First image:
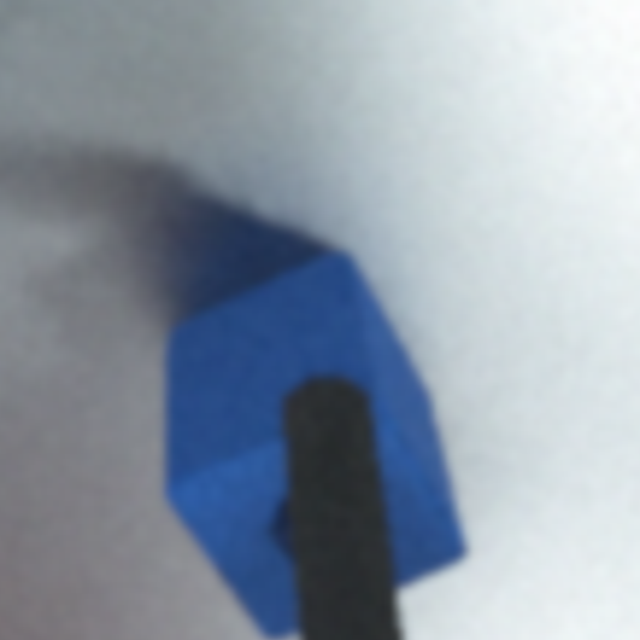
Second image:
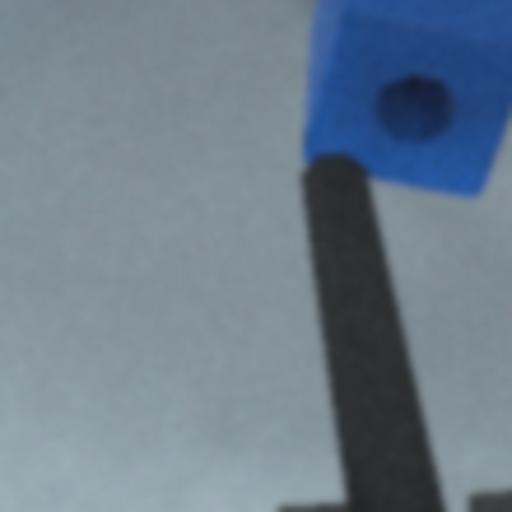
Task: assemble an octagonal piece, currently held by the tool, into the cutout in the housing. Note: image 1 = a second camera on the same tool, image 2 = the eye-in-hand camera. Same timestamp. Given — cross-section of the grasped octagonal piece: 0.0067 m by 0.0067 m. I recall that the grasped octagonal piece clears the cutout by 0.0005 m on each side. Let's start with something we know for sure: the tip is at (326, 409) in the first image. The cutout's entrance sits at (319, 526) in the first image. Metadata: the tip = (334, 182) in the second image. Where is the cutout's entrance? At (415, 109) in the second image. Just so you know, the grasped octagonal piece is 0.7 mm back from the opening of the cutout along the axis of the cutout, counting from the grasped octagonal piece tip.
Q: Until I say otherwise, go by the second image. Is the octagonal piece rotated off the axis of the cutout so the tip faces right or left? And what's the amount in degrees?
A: Left, 6 deg
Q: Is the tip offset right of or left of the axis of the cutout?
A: Left
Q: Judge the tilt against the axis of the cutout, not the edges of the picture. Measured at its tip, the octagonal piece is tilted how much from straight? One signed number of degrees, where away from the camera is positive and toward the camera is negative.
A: +7°
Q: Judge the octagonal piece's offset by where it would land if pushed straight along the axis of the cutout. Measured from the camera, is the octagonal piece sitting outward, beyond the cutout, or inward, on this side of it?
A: Outward
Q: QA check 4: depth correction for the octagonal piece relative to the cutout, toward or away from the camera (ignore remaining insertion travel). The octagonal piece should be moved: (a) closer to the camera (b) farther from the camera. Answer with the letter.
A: a
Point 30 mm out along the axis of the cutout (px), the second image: (426, 318)
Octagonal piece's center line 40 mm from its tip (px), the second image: (382, 441)
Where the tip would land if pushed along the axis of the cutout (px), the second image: (334, 178)
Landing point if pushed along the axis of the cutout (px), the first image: (325, 404)
